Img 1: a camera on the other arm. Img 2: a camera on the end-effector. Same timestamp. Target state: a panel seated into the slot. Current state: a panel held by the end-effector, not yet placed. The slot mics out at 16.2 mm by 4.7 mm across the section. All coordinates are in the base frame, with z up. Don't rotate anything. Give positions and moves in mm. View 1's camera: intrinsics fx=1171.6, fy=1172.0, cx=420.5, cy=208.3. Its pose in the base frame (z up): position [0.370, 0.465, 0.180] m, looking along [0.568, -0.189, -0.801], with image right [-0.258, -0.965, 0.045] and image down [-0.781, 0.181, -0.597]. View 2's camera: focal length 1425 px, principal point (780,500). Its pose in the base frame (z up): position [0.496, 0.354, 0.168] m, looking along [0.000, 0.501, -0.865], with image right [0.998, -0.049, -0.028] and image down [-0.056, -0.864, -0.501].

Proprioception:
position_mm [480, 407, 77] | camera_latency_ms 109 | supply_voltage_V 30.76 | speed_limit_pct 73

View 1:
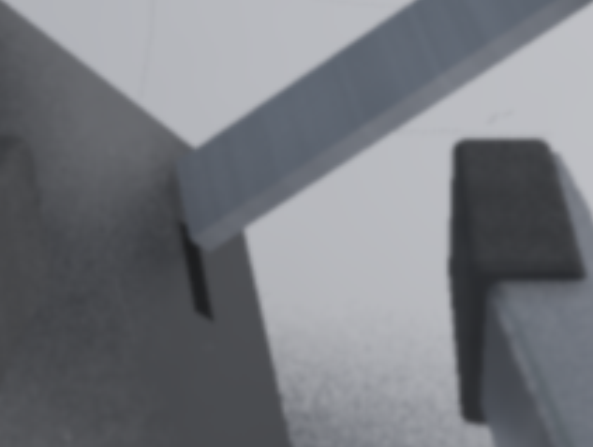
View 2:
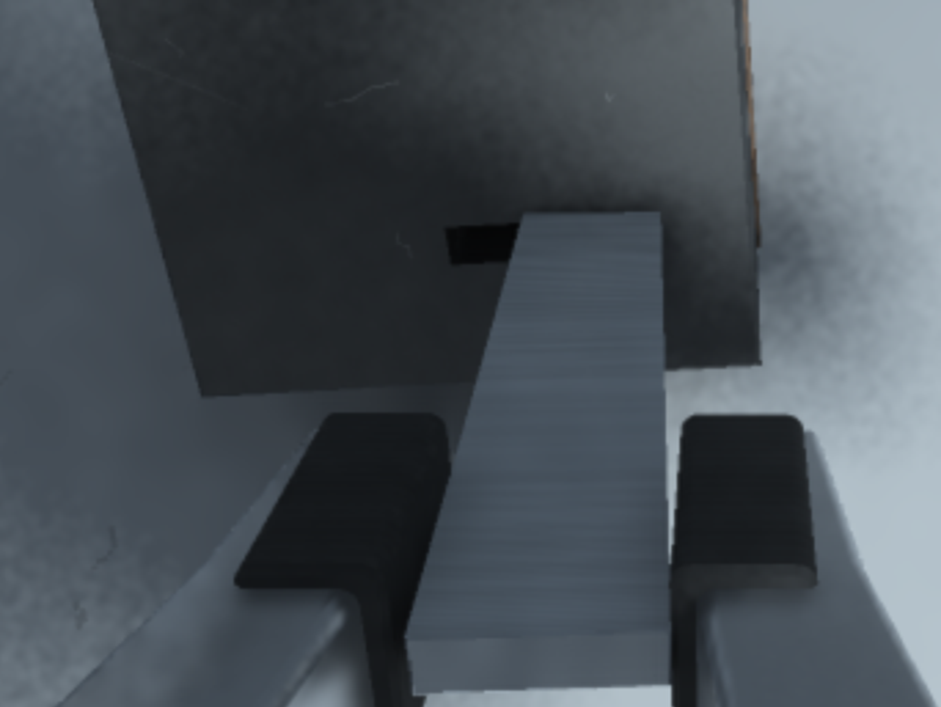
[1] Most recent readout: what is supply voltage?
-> 30.76 V
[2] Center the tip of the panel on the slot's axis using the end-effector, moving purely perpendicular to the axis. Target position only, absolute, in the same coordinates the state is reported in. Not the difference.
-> [471, 406, 76]
